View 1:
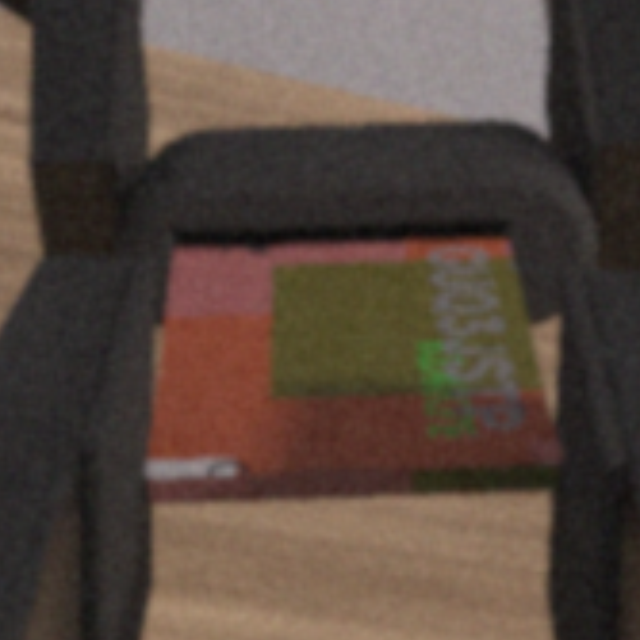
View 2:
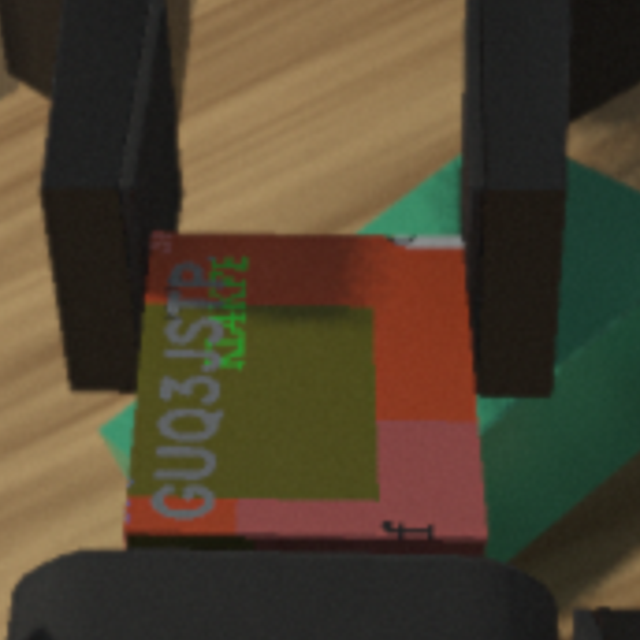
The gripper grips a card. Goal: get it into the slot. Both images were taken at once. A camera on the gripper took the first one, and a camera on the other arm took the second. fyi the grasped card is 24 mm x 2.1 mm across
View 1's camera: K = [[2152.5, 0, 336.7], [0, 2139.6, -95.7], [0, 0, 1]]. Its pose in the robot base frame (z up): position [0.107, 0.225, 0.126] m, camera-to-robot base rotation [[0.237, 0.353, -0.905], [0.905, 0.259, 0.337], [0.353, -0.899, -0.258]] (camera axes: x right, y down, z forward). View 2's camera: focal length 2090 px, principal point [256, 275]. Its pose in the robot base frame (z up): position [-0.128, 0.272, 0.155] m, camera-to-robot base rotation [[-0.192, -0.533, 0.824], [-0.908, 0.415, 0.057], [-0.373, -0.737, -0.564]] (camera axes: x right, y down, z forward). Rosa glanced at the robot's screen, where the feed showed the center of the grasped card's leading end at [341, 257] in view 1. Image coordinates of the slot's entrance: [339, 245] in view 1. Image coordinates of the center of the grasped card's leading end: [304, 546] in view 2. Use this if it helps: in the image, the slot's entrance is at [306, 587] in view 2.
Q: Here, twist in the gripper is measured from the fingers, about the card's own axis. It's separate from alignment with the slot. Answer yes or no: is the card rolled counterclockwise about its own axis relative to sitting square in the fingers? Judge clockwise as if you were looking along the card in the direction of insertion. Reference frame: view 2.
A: yes
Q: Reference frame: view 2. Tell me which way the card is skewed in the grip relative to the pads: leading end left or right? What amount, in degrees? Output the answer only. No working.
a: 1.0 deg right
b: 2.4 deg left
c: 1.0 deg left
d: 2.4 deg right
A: d
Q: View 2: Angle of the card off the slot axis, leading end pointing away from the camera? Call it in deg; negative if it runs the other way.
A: -8.5
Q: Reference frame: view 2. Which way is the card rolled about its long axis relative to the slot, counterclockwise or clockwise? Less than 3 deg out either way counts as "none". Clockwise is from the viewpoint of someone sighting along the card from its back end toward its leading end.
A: none
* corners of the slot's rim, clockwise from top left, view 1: [172, 233], [504, 223], [505, 257], [173, 267]
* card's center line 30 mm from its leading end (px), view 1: [353, 466]
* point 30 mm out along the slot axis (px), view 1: [347, 378]
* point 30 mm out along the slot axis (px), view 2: [309, 247]
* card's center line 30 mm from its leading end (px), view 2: [306, 259]
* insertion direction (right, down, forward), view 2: [-0.02, 0.75, -0.67]
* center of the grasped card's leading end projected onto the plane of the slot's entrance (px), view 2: [304, 587]
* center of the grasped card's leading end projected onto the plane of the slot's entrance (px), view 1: [341, 245]
